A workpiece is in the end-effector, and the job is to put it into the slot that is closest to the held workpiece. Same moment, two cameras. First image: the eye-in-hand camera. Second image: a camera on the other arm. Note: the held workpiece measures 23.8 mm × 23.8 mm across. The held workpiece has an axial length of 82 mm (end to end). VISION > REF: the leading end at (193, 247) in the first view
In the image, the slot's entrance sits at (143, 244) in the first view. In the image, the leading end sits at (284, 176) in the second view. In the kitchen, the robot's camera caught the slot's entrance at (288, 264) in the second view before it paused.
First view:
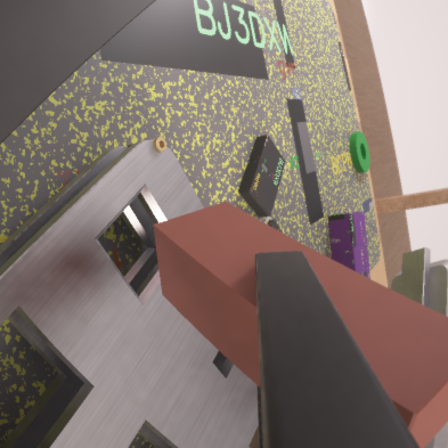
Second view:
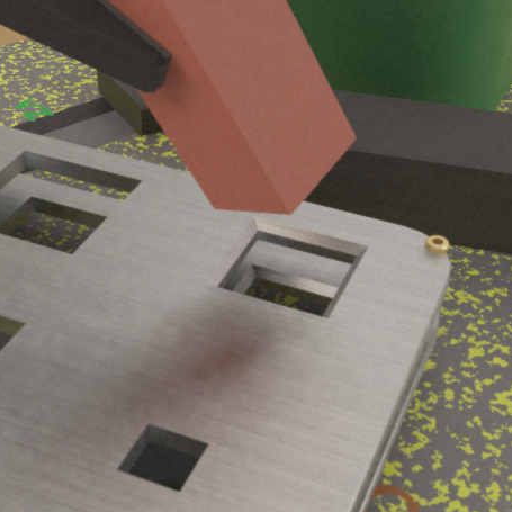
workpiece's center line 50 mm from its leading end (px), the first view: (317, 338)
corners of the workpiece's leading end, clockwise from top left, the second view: (279, 141), (354, 141), (291, 215), (217, 209)
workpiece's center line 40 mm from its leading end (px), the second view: (188, 10)
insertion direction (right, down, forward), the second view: [-0.02, 0.75, 0.66]
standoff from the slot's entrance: 23 mm
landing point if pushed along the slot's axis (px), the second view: (278, 262)
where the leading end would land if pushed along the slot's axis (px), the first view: (139, 248)
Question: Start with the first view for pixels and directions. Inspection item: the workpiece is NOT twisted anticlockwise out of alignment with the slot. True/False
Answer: True
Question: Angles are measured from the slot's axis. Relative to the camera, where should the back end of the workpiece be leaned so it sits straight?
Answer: Away from the camera
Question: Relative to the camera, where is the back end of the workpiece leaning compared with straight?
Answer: Toward the camera
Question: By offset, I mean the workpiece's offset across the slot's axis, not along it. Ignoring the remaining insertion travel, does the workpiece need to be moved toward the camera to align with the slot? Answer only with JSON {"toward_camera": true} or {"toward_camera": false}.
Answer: {"toward_camera": false}
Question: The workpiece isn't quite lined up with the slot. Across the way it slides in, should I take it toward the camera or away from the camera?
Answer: away
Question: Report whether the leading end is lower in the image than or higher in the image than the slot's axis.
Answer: lower
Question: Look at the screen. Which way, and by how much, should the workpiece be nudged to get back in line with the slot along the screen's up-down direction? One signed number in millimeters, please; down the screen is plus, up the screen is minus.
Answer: -2 mm
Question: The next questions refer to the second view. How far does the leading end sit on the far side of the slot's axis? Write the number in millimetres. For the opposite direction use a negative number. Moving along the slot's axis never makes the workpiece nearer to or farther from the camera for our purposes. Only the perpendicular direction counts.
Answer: 1
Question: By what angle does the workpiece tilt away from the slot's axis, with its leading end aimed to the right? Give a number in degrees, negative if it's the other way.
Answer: 30
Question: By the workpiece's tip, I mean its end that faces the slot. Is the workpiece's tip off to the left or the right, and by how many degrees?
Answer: The right, 30°
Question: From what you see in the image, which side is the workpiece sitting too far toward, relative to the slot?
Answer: The left
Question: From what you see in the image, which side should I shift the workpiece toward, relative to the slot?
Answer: The right
